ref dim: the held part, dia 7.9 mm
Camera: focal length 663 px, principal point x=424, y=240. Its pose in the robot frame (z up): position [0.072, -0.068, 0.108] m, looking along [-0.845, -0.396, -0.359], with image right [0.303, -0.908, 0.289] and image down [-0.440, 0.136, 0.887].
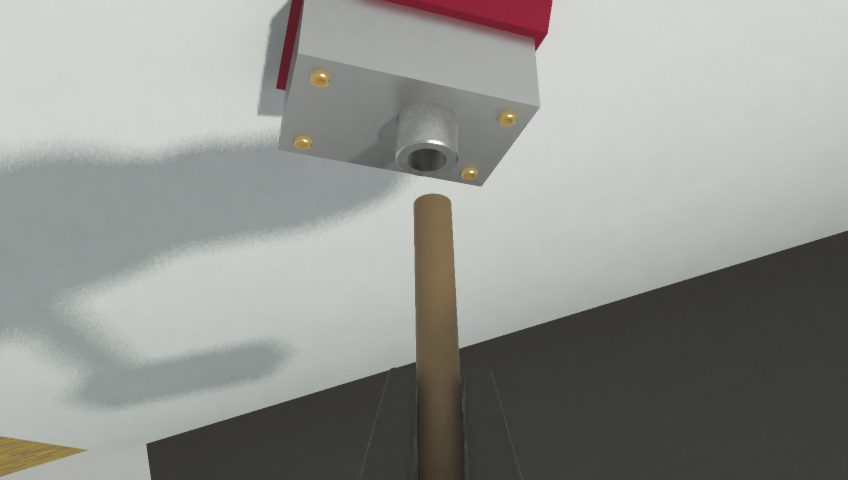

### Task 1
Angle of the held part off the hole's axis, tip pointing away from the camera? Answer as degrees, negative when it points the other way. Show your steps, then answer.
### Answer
If it were straight, the held part would be seen about 59° from end-on
It's seen about 56° from end-on
Its tail end leans 59 - 56 = 3° towards the camera, so its tip points away from the camera
=> 3

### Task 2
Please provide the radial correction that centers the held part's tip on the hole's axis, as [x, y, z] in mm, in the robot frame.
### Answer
[-2.6, 0.5, -0.2]

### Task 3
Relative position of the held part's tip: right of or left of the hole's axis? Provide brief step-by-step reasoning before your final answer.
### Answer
Tip at x=432, y=204, hole at x=426, y=160
Gap along the axis ≈ 12.7 mm
Pushed straight in, it lands at x=432, y=154
Its miss has a component of 5.7 px right
Scale that way ≈ 4.56 px/mm
Offset = 5.7 / 4.56 = 1.3 mm
=> Right

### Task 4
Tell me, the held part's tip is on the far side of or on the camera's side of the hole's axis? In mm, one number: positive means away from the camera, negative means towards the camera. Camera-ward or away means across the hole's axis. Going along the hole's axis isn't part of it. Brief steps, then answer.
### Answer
Tip at x=432, y=204, hole at x=426, y=160
Gap along the axis ≈ 12.7 mm
Pushed straight in, it lands at x=432, y=154
Its miss has a component of 6.1 px towards the camera
Scale that way ≈ 2.62 px/mm
Offset = 6.1 / 2.62 = 2.3 mm
=> -2.3

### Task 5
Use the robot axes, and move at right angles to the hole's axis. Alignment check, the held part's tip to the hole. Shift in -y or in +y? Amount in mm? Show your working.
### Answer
Move right ≈ -1.3 mm, along [0.31, -0.90, 0.30]
Move away from the camera ≈ 2.3 mm, along [-0.95, -0.29, 0.10]
y: -1.3 × -0.9 + 2.3 × -0.29 = 0.5 mm
=> +y, 0.5 mm

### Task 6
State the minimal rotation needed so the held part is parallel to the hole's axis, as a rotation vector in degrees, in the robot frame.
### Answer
[-1, -4, 1]

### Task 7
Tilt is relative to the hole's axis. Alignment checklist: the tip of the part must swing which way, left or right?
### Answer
right

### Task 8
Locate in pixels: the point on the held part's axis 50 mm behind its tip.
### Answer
x=440, y=448

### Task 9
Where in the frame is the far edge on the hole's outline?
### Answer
x=426, y=171

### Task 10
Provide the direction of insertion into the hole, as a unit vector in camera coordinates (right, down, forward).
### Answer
[0.01, -0.89, 0.46]

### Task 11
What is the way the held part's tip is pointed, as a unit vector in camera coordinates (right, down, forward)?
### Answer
[-0.02, -0.86, 0.52]

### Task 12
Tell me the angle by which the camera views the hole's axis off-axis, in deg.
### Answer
55 degrees

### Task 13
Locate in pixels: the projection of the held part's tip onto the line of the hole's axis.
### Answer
x=426, y=210
